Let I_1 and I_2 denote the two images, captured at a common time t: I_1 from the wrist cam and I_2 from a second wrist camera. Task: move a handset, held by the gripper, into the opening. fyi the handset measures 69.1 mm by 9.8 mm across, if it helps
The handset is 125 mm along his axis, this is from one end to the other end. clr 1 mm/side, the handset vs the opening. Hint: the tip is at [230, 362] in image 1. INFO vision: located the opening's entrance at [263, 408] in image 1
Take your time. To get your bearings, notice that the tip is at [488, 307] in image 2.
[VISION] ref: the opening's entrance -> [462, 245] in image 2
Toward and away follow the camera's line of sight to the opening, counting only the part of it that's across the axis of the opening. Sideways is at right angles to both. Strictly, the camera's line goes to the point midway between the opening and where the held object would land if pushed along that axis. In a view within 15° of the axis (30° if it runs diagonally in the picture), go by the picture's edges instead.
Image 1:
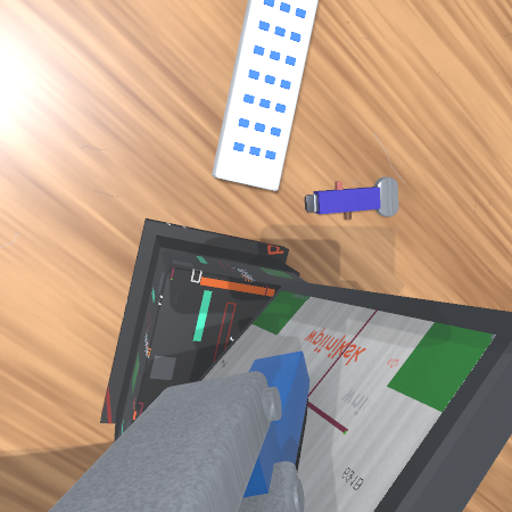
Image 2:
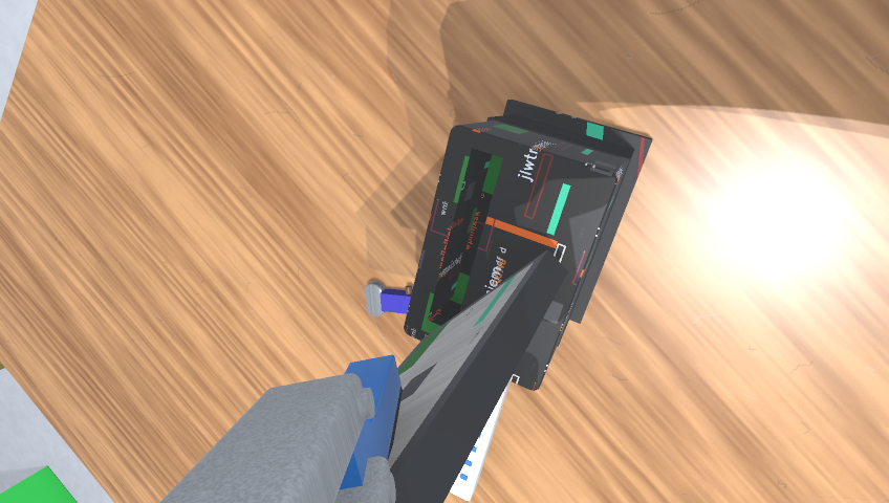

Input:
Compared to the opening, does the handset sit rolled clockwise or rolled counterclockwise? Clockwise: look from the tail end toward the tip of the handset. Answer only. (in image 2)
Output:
Clockwise
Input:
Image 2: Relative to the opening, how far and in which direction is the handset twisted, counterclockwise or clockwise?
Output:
It's twisted 32° clockwise.
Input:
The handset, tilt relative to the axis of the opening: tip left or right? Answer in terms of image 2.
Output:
Right
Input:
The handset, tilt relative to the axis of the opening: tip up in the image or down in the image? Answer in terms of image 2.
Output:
Up
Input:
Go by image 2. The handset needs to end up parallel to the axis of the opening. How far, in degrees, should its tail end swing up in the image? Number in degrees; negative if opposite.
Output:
8
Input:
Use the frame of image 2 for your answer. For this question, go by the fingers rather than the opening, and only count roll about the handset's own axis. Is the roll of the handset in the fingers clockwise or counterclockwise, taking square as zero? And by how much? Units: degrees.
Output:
31 degrees counterclockwise
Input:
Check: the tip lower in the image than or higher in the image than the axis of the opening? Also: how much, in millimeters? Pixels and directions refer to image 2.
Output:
21 mm lower
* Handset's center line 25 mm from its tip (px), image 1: [248, 377]
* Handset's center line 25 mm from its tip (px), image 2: [460, 344]
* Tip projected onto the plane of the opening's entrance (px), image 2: [492, 302]
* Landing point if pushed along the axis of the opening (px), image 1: [228, 358]
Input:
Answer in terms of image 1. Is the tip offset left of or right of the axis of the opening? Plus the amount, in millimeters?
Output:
3 mm left
